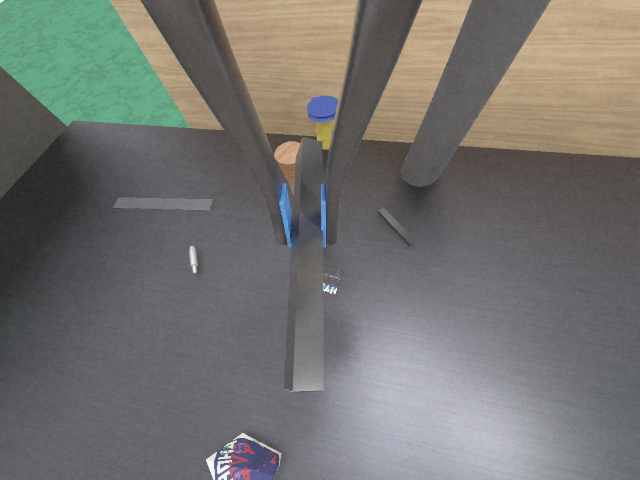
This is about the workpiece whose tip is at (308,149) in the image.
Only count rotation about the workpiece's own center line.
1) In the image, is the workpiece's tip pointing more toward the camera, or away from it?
Away
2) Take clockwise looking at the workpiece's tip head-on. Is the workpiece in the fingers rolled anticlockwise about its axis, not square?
Yes
